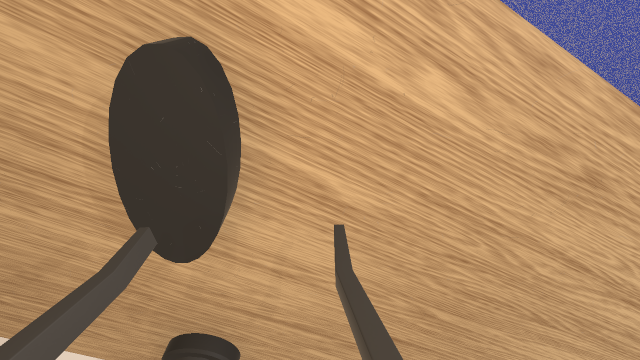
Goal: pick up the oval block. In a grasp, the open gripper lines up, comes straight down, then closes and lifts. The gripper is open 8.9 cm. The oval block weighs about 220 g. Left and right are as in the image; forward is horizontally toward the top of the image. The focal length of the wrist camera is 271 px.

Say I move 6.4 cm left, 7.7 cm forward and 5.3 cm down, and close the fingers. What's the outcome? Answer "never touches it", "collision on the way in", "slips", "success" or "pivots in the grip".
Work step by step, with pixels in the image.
Open fingertips: (34, 49) and (207, 42)
Their height above the table: 1.8 cm
Way in: clear.
The fingers overlap it by 1.3 cm from their tips.
They meet a corner or a slope.
That's too steep for friction to hold.
Answer: slips

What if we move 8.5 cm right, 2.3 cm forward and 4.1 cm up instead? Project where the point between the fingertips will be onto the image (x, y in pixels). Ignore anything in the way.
(469, 278)

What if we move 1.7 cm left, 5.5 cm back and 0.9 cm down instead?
(232, 287)

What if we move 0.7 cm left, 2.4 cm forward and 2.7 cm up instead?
(194, 239)

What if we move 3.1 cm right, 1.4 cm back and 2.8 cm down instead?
(308, 217)

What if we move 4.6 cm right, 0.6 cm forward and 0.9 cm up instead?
(339, 240)

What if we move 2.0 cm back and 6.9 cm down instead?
(270, 187)

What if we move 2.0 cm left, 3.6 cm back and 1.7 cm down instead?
(225, 256)
